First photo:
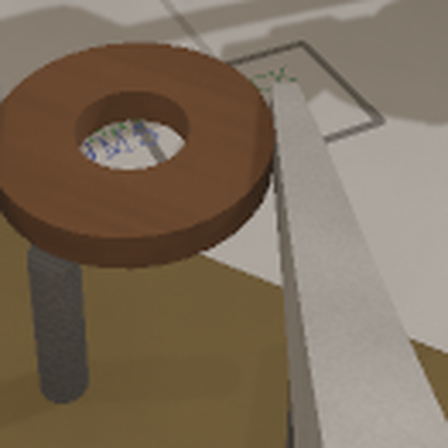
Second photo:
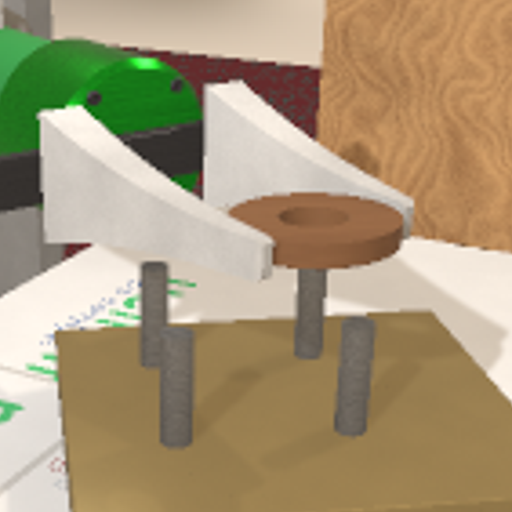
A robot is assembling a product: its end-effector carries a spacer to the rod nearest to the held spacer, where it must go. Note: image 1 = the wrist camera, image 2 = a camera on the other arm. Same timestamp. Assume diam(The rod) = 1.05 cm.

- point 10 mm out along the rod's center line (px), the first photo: x=50, y=216

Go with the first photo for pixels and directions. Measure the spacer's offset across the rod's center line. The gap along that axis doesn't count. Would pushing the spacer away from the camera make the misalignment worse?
No

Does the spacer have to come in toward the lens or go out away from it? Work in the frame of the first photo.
out
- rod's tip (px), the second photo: x=359, y=322
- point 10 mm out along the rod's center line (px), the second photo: x=361, y=292

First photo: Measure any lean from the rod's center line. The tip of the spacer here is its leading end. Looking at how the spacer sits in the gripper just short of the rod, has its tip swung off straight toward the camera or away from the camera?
Its tip has swung 2° away from the camera.

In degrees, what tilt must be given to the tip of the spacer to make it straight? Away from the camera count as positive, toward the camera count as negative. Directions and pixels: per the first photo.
-2°
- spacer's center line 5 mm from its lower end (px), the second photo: x=313, y=224
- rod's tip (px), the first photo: x=53, y=254
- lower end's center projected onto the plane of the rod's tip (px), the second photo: x=307, y=330
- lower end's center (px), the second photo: x=312, y=240

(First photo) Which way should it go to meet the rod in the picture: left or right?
Left

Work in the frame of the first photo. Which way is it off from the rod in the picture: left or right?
Right
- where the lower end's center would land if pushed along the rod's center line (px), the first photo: x=137, y=273
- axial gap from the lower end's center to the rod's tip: 2.86 cm
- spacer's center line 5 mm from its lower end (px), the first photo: x=132, y=137

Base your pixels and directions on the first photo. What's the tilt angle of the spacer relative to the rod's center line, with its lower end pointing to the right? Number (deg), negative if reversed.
0
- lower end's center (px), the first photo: x=133, y=158
